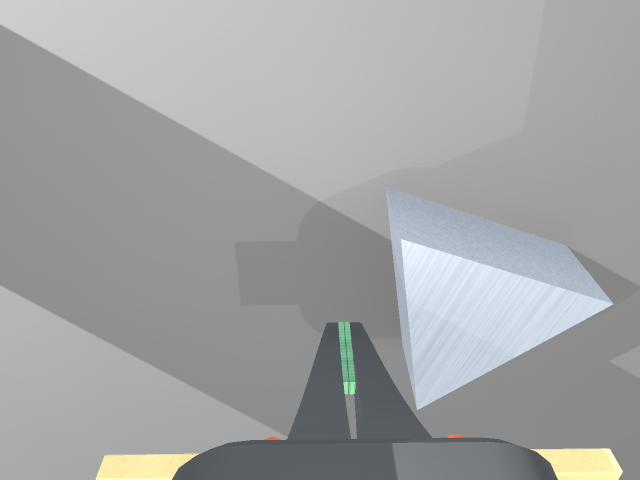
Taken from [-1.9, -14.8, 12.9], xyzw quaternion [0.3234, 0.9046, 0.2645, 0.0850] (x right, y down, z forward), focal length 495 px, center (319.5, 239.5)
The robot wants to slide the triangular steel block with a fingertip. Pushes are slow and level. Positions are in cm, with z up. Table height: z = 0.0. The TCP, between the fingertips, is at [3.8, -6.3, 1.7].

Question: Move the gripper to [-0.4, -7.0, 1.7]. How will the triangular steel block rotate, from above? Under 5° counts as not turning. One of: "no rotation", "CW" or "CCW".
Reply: CW
